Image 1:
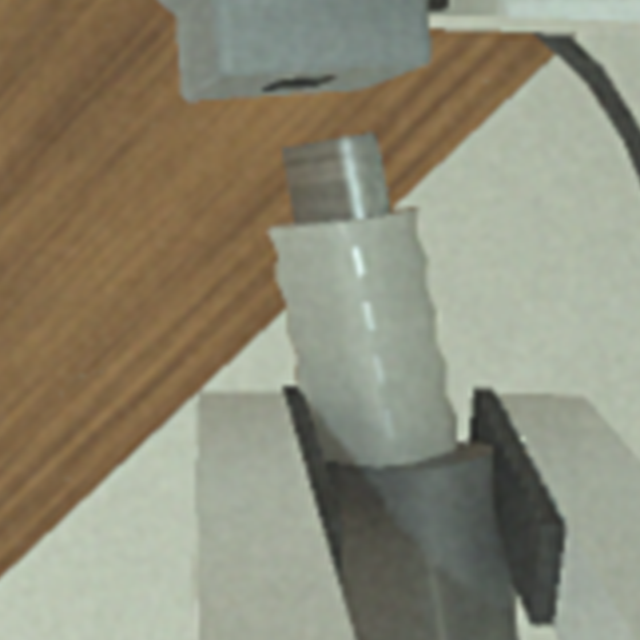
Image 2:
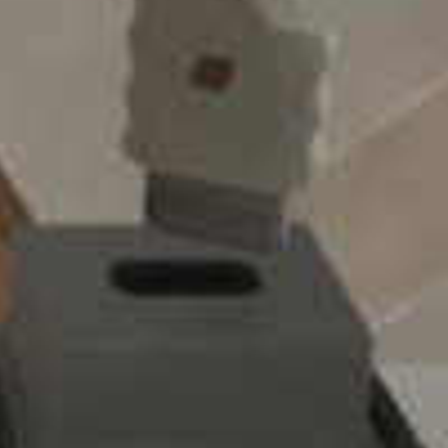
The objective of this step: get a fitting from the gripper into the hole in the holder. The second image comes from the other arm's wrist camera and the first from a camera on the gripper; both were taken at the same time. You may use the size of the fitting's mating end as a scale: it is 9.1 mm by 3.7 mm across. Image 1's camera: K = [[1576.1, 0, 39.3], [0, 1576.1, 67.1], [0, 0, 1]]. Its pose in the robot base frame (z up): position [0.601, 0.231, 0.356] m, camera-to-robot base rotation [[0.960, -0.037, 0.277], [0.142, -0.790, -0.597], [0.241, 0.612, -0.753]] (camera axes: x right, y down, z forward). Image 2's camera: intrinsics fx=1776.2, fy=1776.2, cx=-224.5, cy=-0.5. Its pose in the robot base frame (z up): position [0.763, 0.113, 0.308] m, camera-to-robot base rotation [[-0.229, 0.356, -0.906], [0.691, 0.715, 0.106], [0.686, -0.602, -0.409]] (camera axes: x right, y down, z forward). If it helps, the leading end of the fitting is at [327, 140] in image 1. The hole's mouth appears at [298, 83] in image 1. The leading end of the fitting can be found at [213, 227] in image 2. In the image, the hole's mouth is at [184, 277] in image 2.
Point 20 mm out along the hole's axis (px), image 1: [320, 338]
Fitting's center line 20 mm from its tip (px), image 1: [373, 395]
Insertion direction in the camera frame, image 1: [-0.07, -0.99, 0.10]
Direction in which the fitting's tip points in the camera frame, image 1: [-0.17, -0.98, 0.07]
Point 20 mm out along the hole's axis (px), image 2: [207, 0]
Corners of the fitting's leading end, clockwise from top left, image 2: [155, 200], [285, 227], [275, 256], [141, 228]
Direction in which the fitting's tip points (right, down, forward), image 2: [0.04, 0.89, 0.45]
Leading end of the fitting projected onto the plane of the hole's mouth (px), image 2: [207, 290]
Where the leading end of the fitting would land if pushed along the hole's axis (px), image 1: [322, 80]
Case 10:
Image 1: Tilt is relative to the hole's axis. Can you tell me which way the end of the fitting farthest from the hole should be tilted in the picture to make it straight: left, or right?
Left
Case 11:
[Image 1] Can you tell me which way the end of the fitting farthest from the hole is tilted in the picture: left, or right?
Right
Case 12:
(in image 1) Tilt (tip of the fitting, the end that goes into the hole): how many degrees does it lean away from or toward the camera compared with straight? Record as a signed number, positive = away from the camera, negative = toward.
-3°
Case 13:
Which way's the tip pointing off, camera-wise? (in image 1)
Toward the camera.
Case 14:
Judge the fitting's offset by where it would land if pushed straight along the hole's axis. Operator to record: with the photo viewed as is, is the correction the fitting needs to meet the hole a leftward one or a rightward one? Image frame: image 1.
Leftward
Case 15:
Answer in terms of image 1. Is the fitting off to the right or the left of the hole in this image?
The right
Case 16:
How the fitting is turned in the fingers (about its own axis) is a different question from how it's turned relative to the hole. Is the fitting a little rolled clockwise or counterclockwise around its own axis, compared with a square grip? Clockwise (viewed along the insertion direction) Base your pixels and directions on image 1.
Clockwise
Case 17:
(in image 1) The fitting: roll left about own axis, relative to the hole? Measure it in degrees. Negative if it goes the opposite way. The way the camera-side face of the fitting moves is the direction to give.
-25
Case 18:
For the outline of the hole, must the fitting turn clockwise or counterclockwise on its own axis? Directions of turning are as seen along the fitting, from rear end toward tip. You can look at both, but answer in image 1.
Counterclockwise
